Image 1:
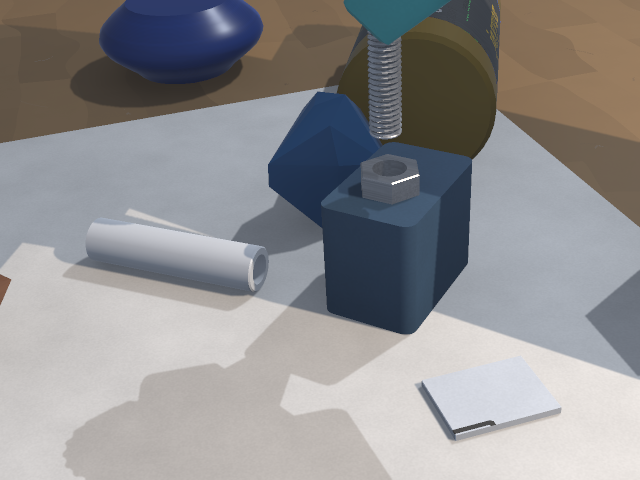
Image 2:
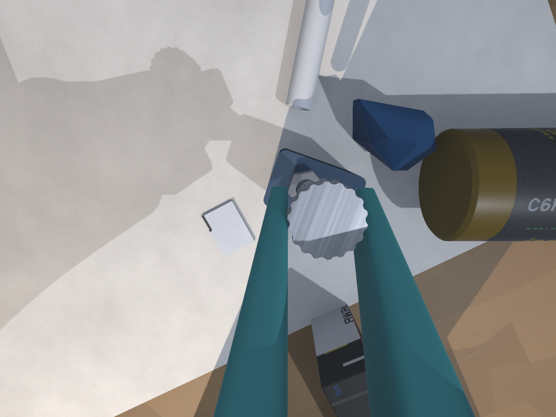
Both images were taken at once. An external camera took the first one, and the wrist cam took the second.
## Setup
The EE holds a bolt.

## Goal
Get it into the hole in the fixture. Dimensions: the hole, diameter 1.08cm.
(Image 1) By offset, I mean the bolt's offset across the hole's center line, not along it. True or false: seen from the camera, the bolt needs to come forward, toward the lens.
True
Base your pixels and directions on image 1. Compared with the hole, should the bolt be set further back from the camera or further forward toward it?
Further forward
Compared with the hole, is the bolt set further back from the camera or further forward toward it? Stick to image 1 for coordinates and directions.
Further back
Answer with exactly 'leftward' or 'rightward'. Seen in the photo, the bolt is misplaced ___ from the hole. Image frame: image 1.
leftward
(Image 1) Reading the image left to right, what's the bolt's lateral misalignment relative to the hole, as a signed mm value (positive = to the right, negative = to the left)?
-1.1 mm
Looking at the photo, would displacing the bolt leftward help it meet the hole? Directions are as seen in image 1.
No
